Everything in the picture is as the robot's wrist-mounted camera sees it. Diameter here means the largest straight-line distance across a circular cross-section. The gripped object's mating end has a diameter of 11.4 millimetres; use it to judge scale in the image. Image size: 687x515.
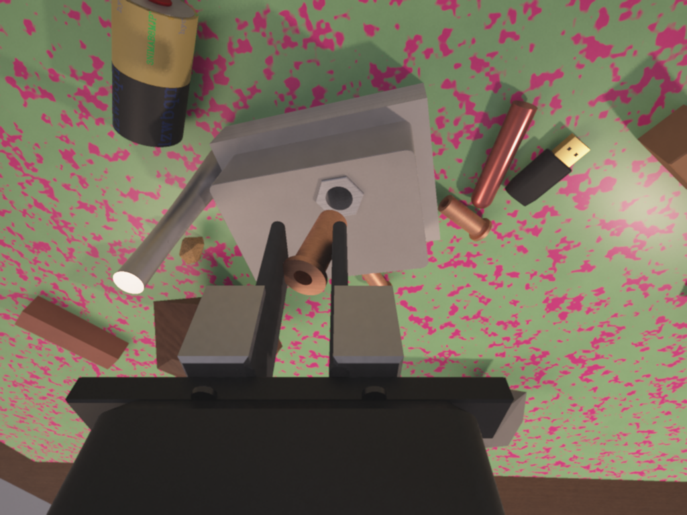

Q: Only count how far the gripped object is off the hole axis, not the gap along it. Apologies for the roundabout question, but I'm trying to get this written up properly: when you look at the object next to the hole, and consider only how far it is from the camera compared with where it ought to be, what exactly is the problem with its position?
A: It's too close to the camera
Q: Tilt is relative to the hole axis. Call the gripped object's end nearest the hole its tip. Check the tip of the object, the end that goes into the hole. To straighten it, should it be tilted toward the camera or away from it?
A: Away from it
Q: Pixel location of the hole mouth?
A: (339, 198)
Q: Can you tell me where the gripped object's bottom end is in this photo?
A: (332, 222)
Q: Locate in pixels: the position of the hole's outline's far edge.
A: (336, 209)
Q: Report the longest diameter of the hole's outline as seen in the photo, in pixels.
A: 28 px
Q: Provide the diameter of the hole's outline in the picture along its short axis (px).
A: 24 px
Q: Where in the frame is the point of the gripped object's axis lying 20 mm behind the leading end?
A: (314, 256)
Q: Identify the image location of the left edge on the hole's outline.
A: (325, 195)
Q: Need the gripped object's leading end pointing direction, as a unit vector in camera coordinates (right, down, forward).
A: [0.30, -0.64, 0.71]
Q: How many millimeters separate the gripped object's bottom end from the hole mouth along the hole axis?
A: 26.6 mm
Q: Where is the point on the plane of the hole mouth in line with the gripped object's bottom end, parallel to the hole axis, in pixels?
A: (340, 187)
